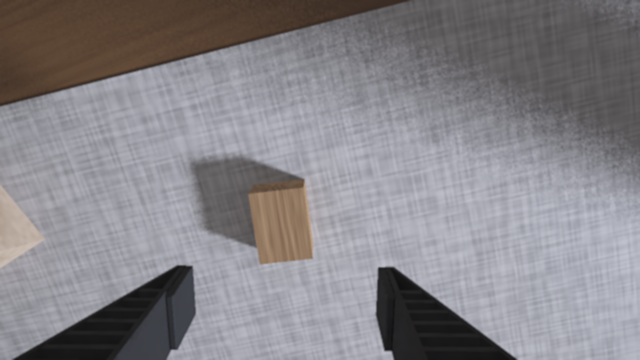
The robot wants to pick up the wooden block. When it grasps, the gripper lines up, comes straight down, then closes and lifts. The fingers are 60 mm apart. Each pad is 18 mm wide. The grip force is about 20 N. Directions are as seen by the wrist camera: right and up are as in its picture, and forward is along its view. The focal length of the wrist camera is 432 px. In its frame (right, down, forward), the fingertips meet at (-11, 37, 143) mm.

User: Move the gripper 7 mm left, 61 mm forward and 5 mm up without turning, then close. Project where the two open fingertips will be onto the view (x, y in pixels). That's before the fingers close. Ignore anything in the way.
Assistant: (216, 246) and (343, 247)

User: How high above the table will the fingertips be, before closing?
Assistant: 24 mm

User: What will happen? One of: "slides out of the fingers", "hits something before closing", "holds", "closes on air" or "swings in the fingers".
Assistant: closes on air
